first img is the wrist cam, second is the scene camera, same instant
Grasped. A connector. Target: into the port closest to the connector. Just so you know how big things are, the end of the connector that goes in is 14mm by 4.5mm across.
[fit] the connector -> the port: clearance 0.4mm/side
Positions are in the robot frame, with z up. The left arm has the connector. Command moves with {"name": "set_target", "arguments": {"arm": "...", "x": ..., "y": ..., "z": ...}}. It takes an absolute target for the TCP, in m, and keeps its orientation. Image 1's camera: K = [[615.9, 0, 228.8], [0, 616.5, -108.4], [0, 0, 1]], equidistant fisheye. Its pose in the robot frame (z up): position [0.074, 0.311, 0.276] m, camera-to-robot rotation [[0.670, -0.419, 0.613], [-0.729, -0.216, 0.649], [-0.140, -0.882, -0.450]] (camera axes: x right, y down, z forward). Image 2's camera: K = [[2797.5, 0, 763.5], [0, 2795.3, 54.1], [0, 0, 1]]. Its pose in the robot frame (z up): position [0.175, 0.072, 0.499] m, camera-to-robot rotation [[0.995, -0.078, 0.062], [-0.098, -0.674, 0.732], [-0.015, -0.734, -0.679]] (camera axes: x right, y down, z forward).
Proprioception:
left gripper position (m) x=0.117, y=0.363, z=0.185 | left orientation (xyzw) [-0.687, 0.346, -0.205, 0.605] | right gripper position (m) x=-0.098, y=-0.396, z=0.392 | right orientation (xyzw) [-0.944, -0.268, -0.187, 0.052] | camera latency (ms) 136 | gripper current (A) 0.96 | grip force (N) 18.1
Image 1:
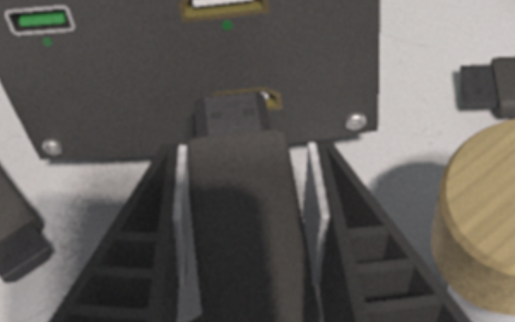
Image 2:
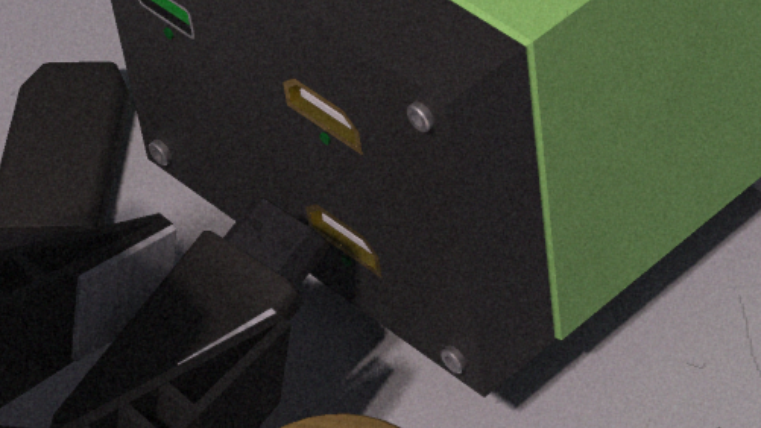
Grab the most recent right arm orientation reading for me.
[-0.944, -0.268, -0.187, 0.052]

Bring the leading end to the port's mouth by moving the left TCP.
{"name": "set_target", "arguments": {"arm": "left", "x": 0.124, "y": 0.367, "z": 0.176}}

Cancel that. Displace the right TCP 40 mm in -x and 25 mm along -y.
{"name": "set_target", "arguments": {"arm": "right", "x": -0.138, "y": -0.421, "z": 0.392}}
